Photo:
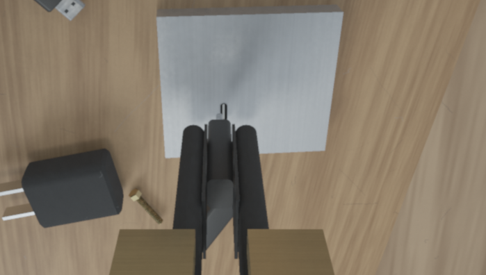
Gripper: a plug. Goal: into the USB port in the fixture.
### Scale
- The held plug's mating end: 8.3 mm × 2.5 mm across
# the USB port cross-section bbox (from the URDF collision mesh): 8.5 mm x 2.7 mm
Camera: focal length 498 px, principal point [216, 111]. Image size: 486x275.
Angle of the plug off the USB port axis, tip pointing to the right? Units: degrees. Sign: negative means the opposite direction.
4
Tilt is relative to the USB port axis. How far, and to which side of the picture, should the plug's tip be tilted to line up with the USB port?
4° to the left
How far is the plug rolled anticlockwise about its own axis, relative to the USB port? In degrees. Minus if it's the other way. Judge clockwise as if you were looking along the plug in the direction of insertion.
0
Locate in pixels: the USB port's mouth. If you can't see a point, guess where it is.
[223, 112]
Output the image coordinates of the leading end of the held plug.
[219, 122]
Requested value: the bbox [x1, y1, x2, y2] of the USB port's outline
[220, 103, 227, 122]
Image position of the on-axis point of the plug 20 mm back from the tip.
[219, 153]
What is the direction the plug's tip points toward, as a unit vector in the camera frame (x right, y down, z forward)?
[0.00, -0.51, 0.86]
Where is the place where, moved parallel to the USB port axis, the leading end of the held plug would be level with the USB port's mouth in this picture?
[217, 113]
